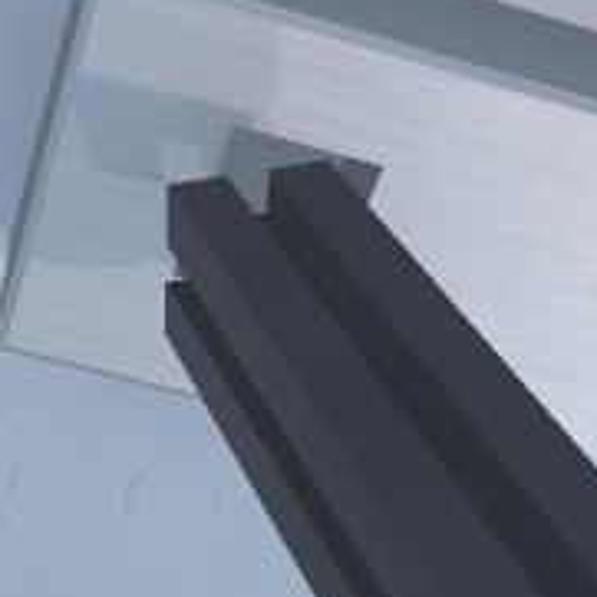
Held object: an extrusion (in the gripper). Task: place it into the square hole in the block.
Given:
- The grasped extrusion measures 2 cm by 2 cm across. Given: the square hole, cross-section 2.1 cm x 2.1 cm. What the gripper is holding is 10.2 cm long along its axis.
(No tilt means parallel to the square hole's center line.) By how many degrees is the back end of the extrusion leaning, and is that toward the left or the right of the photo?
14.7°, toward the right.
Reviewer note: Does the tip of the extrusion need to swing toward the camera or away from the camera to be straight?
The tip needs to swing 6.4° away from the camera.
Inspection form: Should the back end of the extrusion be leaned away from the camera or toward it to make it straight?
The back end should be leaned 6.4° toward the camera.
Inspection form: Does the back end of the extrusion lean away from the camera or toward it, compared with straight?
The back end leans 6.4° away from the camera.
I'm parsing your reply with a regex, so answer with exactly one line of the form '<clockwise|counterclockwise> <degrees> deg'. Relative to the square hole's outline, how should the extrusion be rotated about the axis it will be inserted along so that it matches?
clockwise 17.7 deg
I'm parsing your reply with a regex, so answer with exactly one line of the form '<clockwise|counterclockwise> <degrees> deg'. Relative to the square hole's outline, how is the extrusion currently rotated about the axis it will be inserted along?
counterclockwise 17.7 deg
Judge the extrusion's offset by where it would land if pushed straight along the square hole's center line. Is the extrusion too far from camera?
No
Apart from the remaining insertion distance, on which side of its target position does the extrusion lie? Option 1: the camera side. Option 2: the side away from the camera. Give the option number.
1
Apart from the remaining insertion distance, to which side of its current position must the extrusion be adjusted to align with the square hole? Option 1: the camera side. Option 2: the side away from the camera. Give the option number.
2
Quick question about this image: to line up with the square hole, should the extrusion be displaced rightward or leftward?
It should be displaced rightward.
